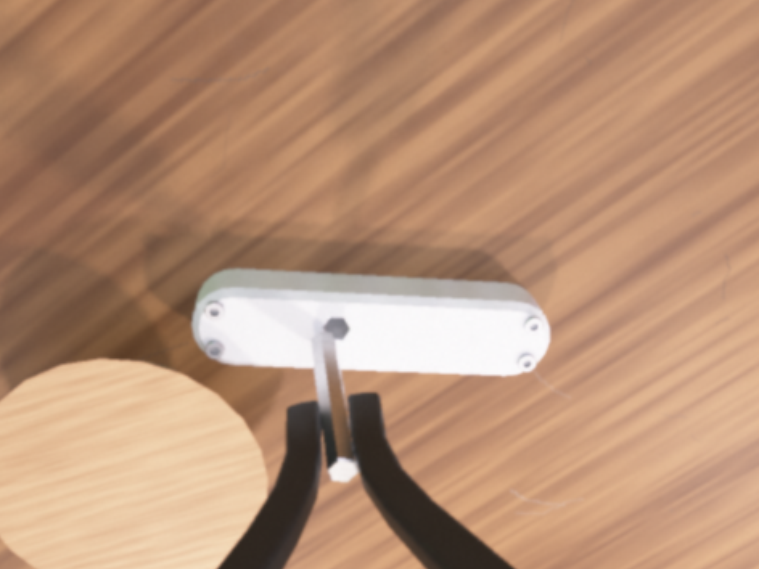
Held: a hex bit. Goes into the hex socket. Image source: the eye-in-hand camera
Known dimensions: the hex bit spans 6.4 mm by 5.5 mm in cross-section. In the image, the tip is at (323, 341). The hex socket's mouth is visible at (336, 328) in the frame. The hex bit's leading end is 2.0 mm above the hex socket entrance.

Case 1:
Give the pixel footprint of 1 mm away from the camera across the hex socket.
3.8

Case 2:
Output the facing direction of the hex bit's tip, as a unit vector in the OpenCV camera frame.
[-0.15, -0.57, 0.81]

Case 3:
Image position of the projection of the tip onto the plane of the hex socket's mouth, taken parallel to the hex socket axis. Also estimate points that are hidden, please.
(323, 337)

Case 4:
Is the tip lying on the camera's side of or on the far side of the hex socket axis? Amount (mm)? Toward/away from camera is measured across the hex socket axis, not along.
2 mm to the far side

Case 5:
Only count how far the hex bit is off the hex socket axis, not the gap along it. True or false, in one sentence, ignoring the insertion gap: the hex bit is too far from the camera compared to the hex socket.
True, it is too far from the camera.

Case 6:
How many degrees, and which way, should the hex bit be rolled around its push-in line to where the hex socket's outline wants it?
10° counterclockwise.

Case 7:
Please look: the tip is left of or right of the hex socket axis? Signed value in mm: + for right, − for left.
-3

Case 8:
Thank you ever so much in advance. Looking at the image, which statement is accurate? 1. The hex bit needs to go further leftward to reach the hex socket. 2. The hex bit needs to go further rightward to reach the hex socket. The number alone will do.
2

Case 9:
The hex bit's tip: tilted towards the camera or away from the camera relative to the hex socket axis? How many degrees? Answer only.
5° towards

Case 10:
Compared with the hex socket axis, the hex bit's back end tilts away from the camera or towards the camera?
Away
